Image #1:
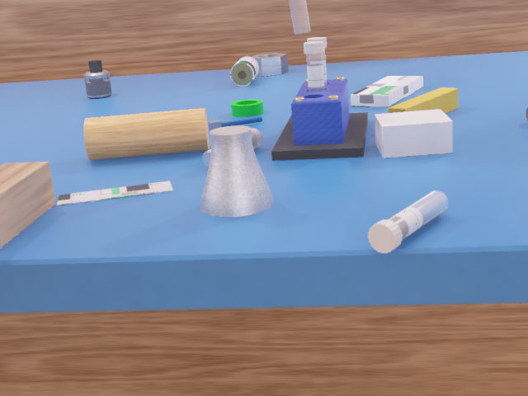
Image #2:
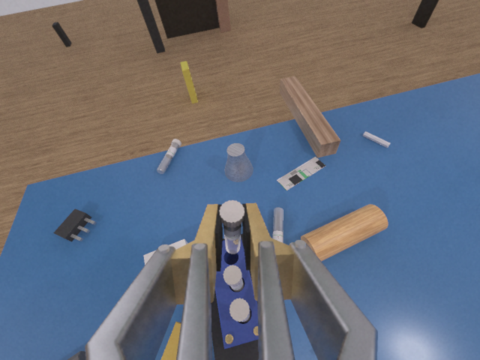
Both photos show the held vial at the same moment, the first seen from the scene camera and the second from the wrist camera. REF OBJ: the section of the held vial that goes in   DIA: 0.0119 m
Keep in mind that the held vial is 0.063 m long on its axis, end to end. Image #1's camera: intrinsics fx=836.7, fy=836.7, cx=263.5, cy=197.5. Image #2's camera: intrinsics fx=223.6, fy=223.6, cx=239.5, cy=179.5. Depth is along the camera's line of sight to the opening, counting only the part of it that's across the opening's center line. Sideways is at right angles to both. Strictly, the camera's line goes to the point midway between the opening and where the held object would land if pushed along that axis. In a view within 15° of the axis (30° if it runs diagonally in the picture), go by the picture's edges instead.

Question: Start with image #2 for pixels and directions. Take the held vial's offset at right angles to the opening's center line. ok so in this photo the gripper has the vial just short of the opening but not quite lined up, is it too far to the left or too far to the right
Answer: too far to the right
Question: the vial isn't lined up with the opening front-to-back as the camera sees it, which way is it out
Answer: forward, toward the camera
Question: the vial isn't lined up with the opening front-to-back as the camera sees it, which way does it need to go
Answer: back, away from the camera
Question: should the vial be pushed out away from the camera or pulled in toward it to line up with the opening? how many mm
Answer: pushed out away from the camera, 7.3 mm
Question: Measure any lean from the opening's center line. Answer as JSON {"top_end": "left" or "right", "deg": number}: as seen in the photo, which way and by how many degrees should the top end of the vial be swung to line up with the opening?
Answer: {"top_end": "left", "deg": 6}
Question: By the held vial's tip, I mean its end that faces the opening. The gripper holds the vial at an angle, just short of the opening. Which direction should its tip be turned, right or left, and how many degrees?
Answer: Right, 6 degrees
